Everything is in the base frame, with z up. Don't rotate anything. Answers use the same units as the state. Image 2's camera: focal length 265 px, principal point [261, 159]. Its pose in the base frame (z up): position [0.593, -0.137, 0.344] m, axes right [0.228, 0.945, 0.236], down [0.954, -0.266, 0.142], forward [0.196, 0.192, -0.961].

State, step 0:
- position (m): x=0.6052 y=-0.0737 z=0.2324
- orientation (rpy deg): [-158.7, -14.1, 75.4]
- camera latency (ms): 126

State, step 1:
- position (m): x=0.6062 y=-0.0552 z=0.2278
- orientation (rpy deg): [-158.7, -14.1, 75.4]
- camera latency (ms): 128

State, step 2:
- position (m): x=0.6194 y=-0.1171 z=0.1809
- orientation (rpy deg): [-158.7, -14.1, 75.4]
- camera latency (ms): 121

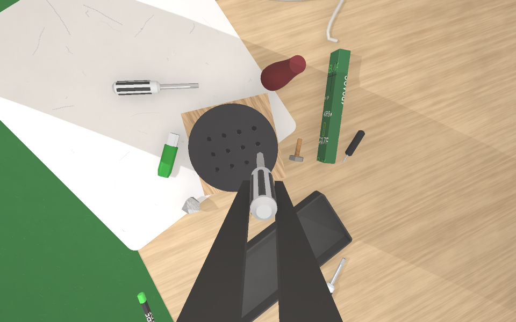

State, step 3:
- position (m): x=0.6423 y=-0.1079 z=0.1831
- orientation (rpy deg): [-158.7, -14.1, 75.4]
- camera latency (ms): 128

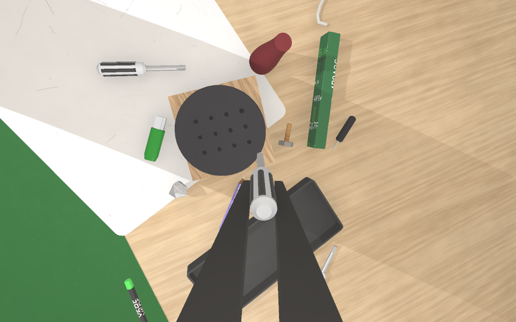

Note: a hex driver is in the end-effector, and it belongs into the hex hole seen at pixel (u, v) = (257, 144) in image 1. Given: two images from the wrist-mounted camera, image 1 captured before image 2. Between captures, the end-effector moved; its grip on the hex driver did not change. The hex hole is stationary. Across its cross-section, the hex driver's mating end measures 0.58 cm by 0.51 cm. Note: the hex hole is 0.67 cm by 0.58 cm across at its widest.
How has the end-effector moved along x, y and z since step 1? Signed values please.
x=0.0361 y=-0.0527 z=-0.0447
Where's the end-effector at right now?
x=0.6423 y=-0.1079 z=0.1831
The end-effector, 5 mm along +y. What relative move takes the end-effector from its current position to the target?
x=0.0000 y=0.0050 z=0.0000
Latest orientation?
[-158.7, -14.1, 75.4]
